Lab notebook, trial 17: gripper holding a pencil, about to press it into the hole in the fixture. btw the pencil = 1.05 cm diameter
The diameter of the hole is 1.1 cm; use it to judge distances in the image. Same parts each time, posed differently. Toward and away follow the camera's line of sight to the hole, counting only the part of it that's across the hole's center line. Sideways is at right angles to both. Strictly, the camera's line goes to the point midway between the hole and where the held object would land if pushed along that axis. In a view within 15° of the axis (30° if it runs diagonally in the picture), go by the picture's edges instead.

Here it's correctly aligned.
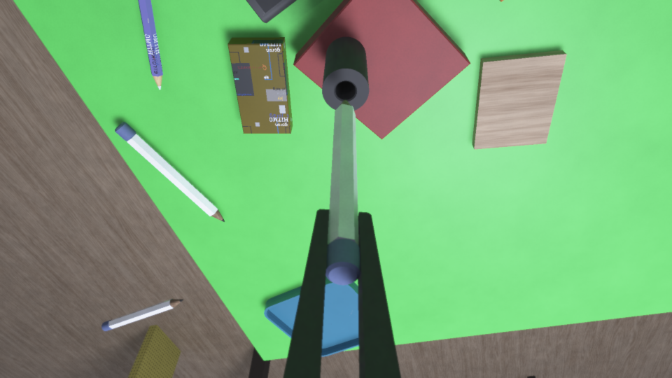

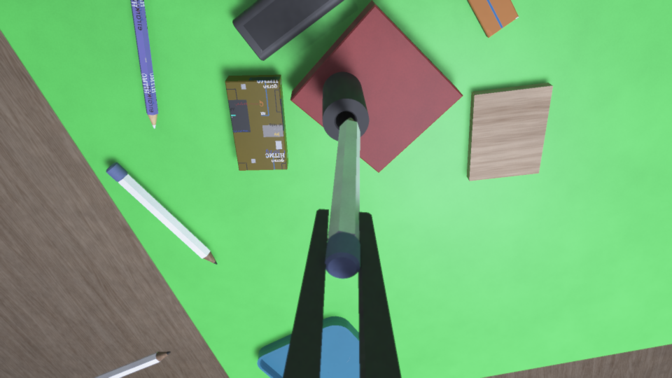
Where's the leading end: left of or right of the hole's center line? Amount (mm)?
2.7 mm right
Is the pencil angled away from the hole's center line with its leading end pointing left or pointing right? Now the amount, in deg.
4.3° right

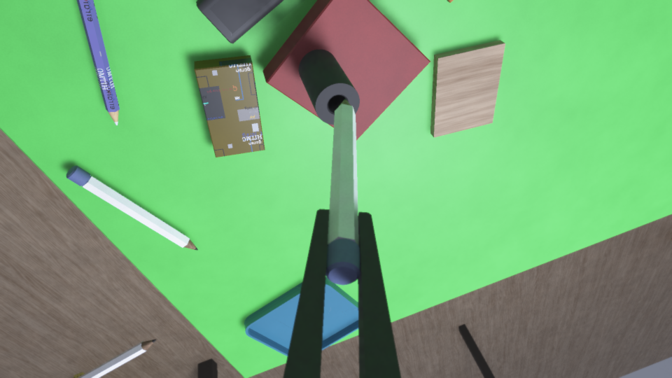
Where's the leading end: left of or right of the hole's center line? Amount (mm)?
4.7 mm right
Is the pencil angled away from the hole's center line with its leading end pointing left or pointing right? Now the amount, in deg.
13.8° right

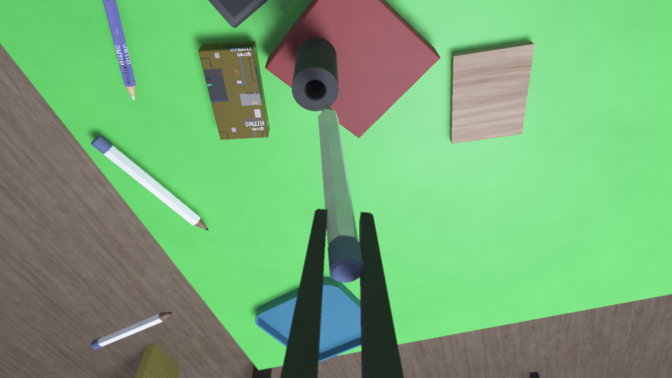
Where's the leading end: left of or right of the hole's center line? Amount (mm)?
6.3 mm right
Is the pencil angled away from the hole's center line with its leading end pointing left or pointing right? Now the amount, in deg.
2.8° left

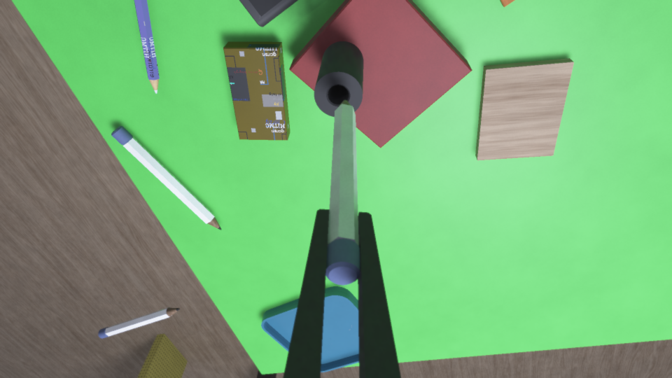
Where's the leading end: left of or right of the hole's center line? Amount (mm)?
3.9 mm right
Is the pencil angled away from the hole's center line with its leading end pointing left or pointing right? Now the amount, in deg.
2.4° left

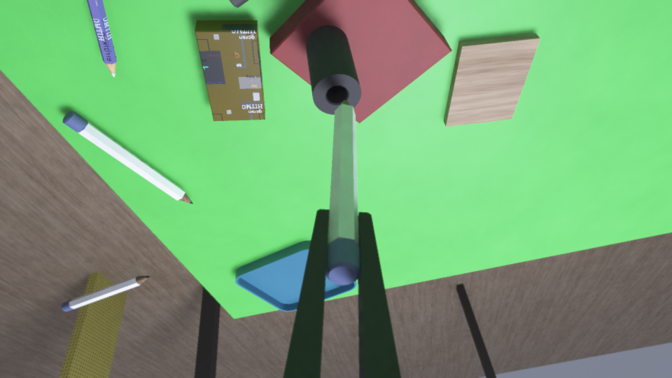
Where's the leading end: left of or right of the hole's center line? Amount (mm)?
3.7 mm right
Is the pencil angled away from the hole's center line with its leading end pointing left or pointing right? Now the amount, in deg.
6.1° right
